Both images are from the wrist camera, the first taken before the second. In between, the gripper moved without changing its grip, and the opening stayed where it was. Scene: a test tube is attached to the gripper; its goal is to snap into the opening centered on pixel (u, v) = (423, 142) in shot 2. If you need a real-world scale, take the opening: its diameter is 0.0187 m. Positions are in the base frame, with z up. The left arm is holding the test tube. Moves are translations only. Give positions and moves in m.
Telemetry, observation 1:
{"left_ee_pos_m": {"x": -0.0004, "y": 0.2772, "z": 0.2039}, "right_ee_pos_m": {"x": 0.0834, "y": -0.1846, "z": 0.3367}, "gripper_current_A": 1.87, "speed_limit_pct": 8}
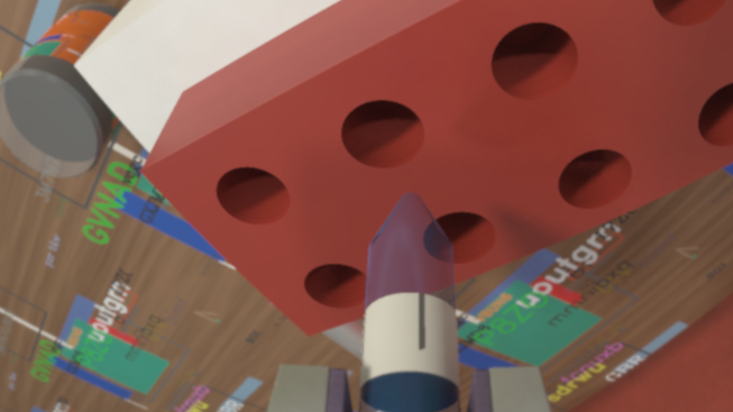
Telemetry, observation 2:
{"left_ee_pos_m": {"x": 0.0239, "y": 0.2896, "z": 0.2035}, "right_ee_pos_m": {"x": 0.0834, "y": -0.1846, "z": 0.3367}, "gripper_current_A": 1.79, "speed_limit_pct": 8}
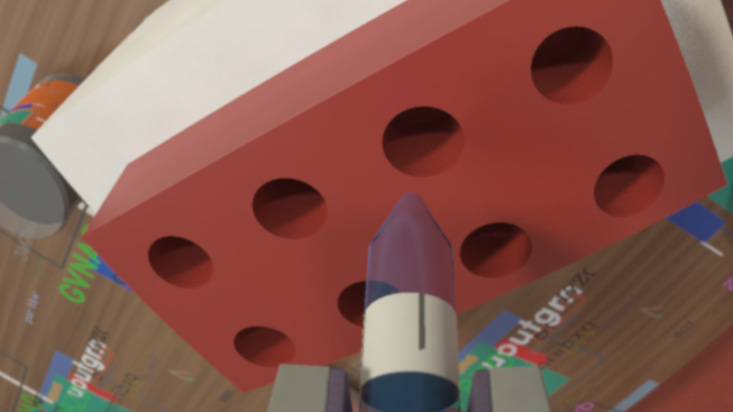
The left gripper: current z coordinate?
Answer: 0.2035
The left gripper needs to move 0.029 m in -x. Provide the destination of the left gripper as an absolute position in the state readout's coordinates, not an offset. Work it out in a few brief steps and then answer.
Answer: Now at {"x": 0.0239, "y": 0.2896, "z": 0.2035}
Move by {"x": -0.0290, "y": 0.0000, "z": 0.0000}
x: 0.0239 - 0.0290 = -0.0051
y: 0.2896 + 0.0000 = 0.2896
z: 0.2035 + 0.0000 = 0.2035
So: {"x": -0.0051, "y": 0.2896, "z": 0.2035}
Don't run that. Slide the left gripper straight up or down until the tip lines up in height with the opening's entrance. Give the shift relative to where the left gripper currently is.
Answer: {"x": 0.0000, "y": 0.0000, "z": -0.0195}
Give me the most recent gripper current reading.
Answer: 1.79 A
